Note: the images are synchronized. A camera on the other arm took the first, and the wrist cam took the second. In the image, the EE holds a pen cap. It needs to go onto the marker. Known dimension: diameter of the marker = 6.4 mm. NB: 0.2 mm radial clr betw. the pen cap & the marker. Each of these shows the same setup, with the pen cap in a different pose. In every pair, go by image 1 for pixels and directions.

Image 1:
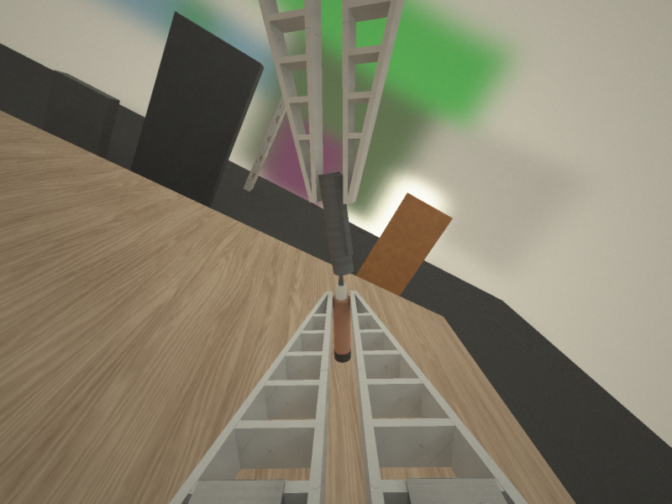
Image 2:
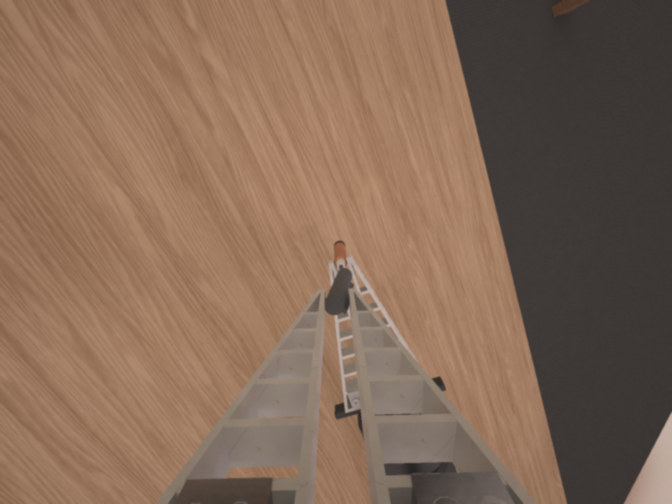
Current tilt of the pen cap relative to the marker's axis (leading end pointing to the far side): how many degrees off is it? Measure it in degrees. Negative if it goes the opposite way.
-7
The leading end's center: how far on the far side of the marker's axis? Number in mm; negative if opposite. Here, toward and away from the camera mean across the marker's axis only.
-3
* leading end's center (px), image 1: (343, 272)
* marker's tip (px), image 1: (340, 275)
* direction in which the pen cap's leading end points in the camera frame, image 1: [0.14, 0.96, 0.25]

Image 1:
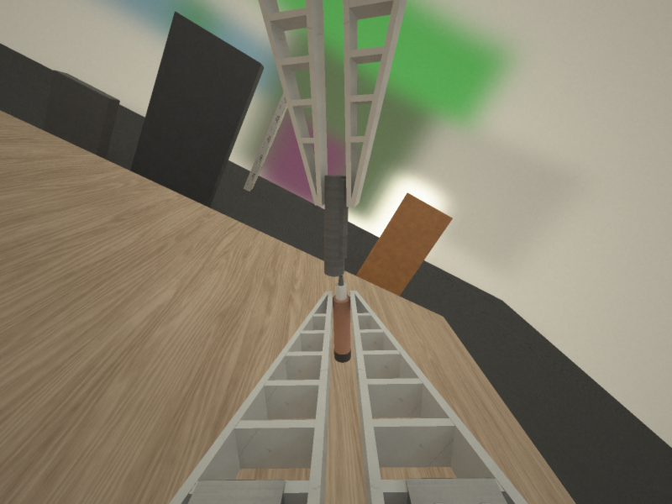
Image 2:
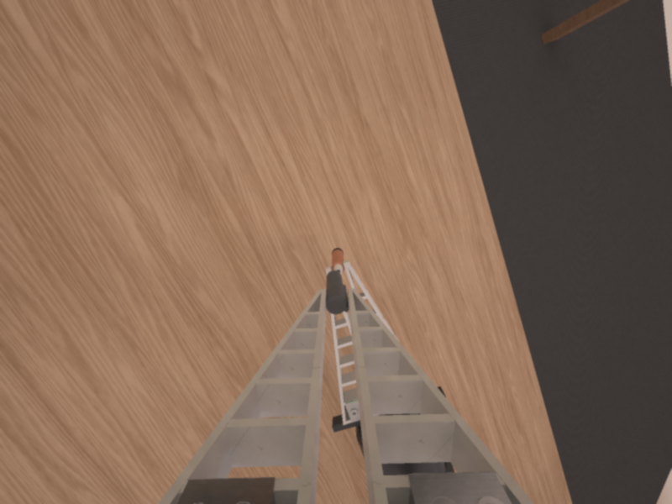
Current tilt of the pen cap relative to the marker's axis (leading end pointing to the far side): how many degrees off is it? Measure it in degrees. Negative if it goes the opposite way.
-3
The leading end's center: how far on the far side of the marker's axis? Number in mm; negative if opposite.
-1
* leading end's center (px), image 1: (334, 272)
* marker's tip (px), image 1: (340, 275)
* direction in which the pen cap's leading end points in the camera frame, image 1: [-0.02, 0.95, 0.32]

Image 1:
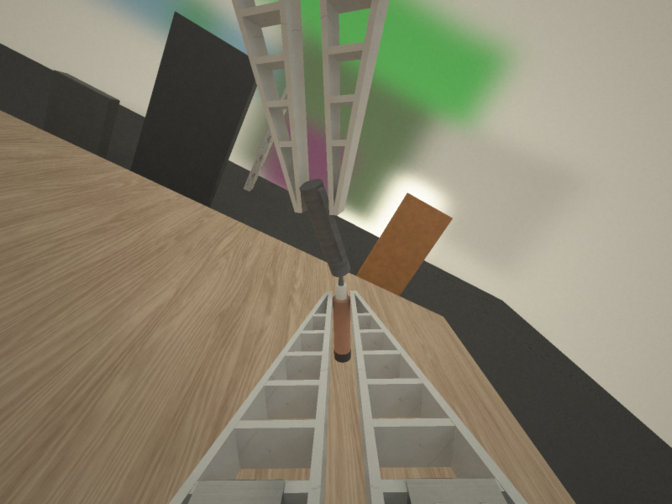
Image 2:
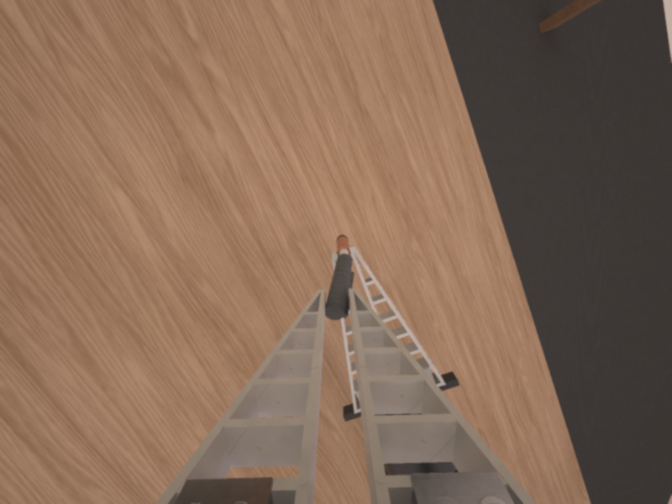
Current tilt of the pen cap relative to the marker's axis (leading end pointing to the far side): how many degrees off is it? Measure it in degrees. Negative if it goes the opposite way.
13
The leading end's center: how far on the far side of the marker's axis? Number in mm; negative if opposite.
0
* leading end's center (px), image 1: (340, 270)
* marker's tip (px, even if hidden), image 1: (340, 275)
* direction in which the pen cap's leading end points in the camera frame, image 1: [0.27, 0.78, 0.56]

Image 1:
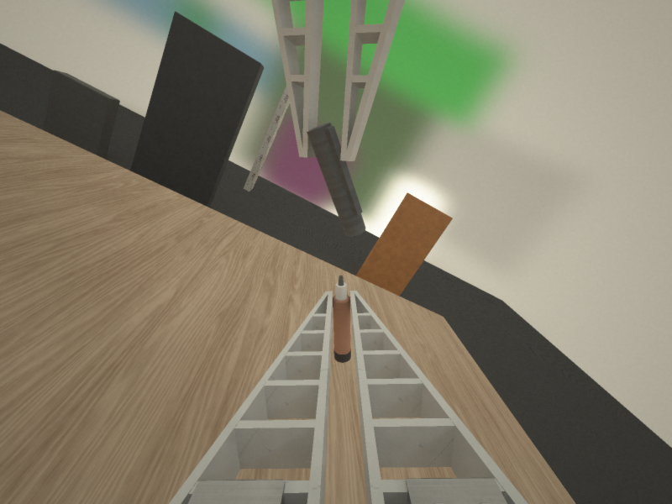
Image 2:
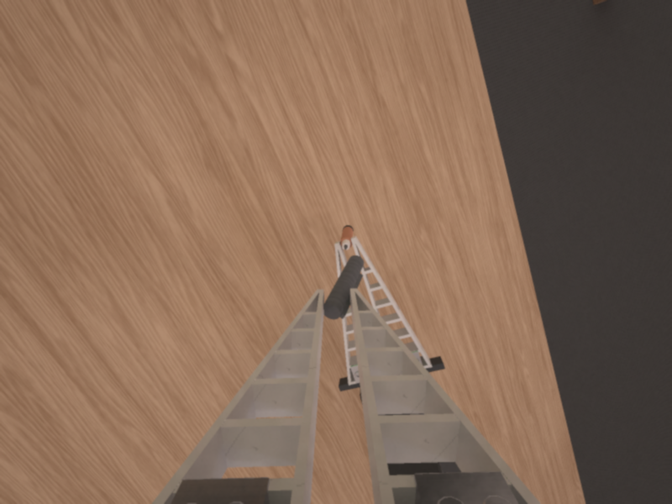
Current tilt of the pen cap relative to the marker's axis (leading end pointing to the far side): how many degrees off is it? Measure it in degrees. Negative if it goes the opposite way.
8
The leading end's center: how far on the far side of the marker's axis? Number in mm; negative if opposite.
-3
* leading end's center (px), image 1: (355, 231)
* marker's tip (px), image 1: (340, 275)
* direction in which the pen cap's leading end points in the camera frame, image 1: [0.34, 0.82, 0.46]
